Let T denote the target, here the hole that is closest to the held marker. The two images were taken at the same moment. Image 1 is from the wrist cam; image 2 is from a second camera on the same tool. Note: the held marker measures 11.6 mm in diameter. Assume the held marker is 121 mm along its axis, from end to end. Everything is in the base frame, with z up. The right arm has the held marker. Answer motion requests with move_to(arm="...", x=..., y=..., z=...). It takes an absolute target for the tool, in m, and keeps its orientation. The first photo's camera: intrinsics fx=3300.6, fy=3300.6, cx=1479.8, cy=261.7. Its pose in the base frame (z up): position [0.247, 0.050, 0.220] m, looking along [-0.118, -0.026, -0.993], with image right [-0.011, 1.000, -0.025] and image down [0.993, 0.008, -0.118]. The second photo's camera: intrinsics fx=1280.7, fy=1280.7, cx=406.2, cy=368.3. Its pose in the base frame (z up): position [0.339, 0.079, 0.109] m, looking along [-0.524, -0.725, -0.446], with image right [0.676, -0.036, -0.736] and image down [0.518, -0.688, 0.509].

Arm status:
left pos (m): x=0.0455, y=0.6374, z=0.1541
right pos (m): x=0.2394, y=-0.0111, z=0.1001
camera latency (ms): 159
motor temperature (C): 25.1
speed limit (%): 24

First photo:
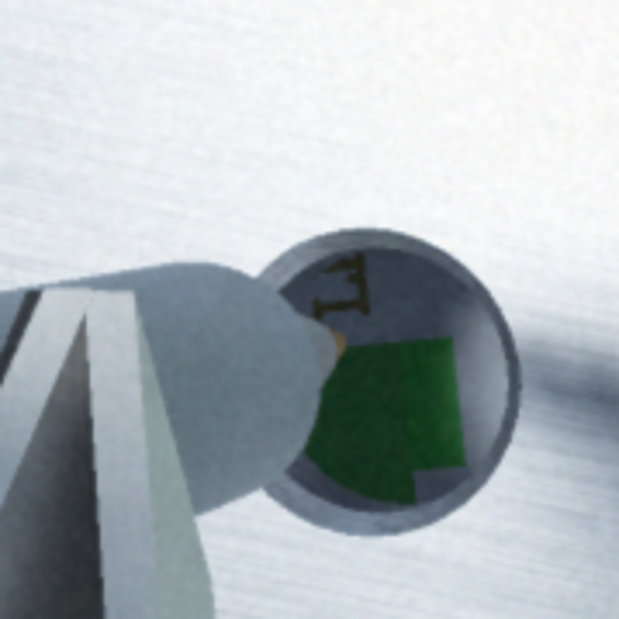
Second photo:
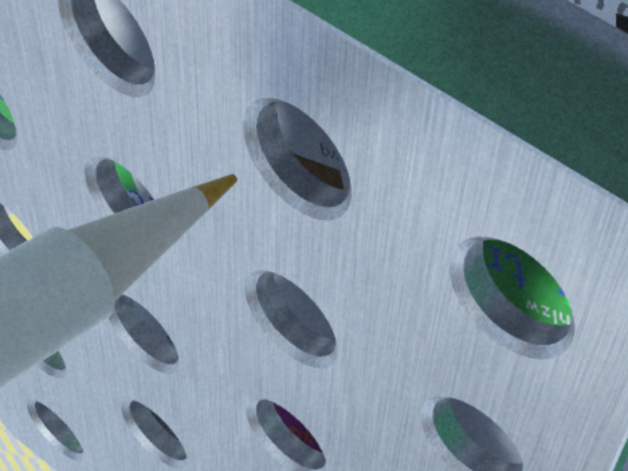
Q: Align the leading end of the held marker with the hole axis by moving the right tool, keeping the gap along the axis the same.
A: move_to(arm="right", x=0.2423, y=-0.0125, z=0.0995)
